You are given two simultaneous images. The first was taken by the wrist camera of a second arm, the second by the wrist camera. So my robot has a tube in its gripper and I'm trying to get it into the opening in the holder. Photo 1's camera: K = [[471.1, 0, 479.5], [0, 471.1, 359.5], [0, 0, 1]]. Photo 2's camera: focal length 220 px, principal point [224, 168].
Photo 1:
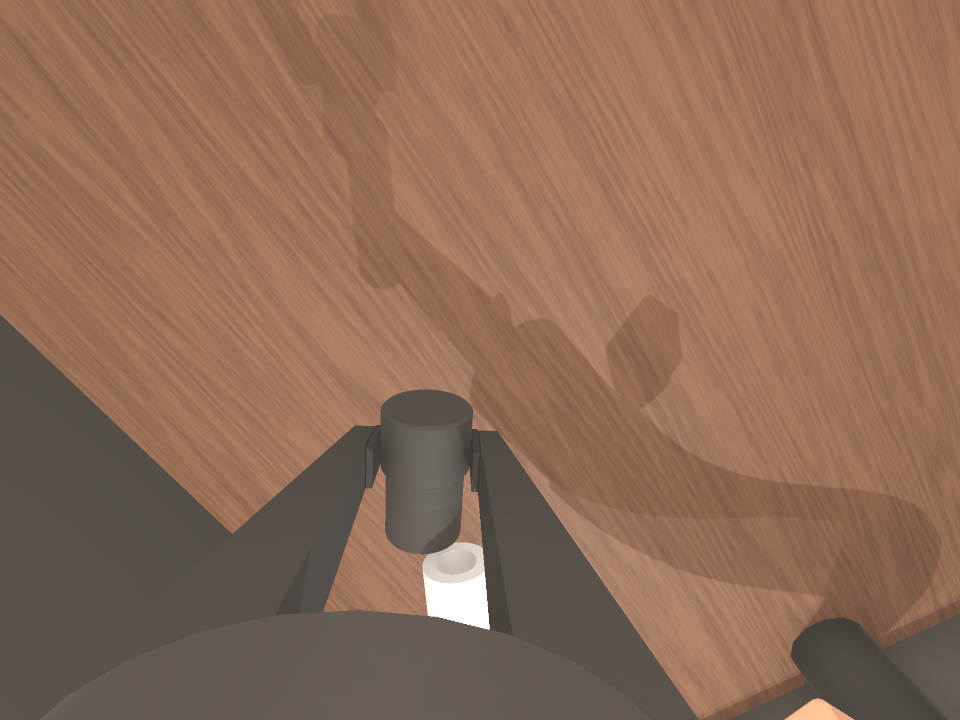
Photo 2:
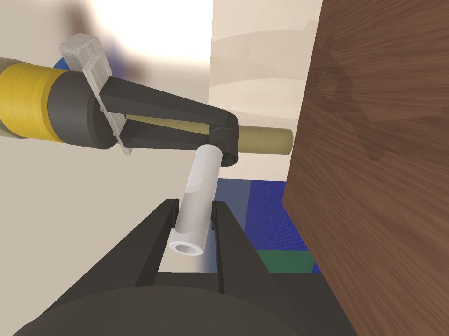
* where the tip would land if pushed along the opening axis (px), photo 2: [209, 151]
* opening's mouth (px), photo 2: [223, 159]

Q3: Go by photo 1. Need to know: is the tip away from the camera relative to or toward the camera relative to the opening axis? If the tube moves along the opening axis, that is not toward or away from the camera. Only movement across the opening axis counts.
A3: toward

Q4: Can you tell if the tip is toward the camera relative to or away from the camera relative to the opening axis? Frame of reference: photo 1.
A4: toward
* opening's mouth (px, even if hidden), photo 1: [423, 527]
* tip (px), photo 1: [456, 561]
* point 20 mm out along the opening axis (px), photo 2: [224, 179]

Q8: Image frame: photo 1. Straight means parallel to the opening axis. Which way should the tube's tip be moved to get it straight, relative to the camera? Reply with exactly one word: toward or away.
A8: toward
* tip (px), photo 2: [209, 153]
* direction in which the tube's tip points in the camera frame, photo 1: [-0.08, -0.98, -0.19]
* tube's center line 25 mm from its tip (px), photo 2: [204, 177]
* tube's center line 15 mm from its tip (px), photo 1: [460, 602]

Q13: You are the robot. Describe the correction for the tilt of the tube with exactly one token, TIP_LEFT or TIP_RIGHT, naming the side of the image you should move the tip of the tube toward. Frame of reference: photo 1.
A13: TIP_RIGHT

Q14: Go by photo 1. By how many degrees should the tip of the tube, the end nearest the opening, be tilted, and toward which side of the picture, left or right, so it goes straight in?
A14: 8° to the right
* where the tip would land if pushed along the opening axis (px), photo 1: [456, 555]
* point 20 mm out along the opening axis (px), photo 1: [421, 573]
